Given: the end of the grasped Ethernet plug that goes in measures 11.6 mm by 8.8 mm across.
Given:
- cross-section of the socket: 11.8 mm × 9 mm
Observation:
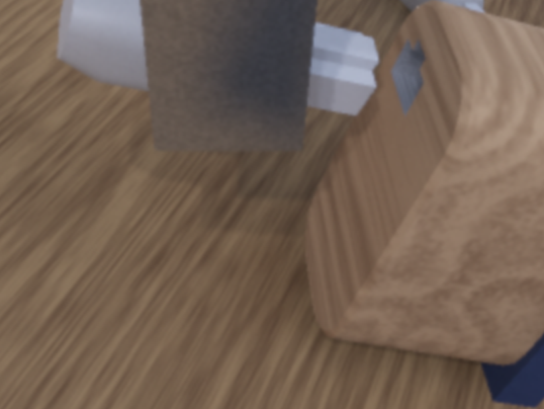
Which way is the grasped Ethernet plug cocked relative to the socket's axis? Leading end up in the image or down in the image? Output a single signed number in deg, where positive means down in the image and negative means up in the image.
-1

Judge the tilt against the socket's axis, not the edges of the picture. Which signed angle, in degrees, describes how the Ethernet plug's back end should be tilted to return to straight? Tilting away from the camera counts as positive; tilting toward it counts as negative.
+6°

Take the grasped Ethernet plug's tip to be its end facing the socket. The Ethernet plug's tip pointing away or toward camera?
away
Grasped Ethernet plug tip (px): (360, 74)
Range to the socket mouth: 13.9 cm
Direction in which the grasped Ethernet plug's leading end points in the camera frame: [0.93, 0.16, 0.32]
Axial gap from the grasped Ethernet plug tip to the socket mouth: 8 mm
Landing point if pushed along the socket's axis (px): (405, 84)
